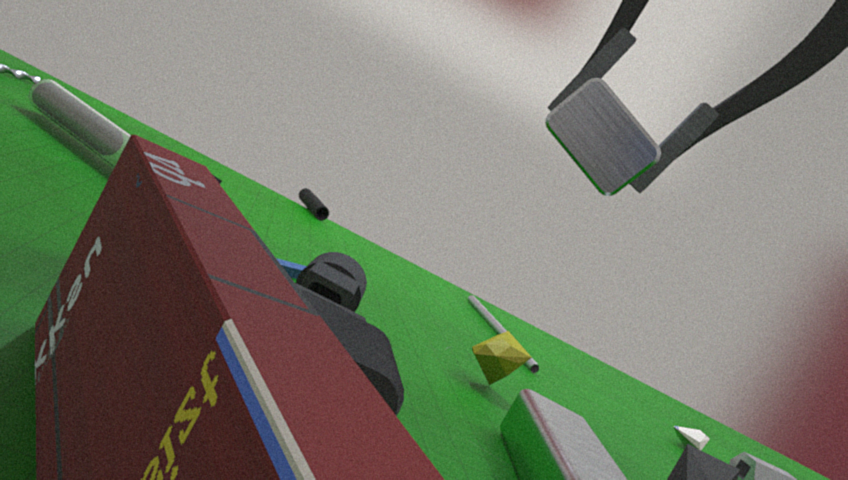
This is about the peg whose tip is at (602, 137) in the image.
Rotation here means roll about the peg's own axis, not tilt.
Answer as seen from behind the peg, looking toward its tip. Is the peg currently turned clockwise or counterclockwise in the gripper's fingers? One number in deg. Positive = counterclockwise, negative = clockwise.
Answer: 7
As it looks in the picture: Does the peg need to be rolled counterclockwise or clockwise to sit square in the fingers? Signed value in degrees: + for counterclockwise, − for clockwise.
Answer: 7
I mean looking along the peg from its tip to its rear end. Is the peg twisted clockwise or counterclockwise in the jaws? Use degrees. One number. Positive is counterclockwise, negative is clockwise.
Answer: -7
